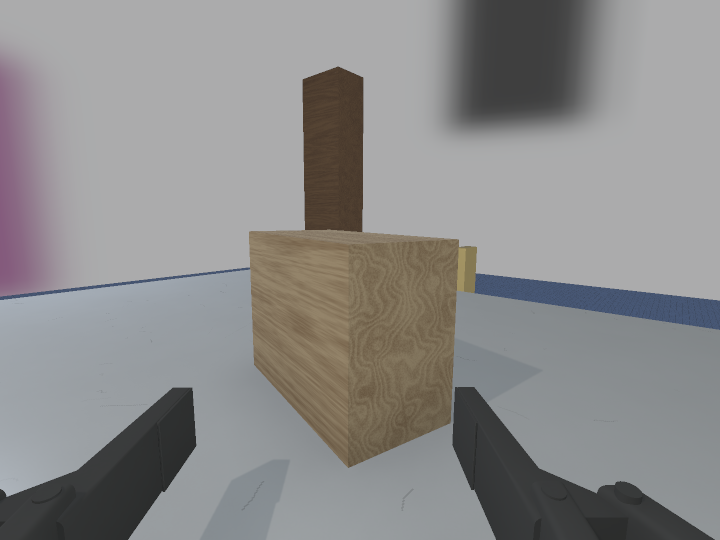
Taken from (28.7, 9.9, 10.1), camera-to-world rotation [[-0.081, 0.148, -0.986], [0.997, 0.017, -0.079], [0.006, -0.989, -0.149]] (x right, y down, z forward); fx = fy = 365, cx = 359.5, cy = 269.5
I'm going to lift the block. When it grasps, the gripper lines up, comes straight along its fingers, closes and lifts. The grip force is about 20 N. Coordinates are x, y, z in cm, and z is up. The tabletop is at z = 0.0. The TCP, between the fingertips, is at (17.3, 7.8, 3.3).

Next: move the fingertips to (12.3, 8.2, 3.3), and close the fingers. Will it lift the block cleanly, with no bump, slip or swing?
No
